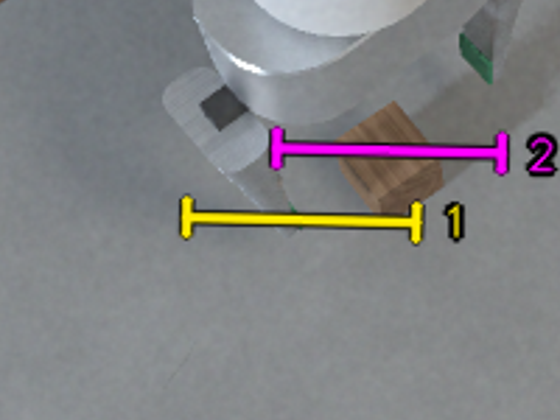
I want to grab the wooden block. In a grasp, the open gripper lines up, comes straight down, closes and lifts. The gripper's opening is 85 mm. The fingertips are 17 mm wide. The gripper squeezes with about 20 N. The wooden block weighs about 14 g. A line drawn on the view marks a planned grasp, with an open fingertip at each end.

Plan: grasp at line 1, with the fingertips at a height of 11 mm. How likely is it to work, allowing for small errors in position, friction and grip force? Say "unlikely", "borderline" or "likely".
unlikely
